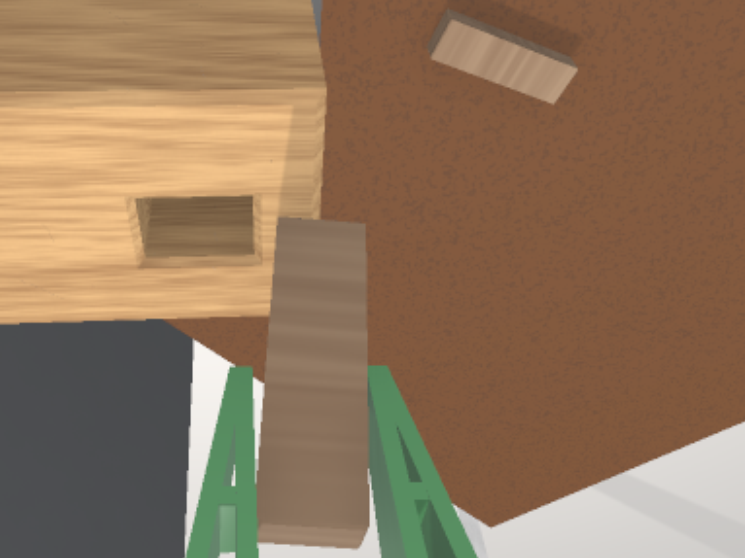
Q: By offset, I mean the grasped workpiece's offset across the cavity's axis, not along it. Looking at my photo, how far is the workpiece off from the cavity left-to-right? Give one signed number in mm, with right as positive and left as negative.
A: +22 mm

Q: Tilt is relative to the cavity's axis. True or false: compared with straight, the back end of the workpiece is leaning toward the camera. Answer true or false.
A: false

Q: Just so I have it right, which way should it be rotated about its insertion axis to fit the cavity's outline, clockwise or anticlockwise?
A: Anticlockwise

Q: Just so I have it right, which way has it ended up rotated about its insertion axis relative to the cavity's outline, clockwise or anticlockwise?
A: Clockwise

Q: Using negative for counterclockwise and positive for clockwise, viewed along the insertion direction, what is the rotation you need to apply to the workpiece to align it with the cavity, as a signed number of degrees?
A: -2.7°

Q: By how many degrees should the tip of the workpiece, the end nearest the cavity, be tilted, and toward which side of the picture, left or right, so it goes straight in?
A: 6.0° to the left
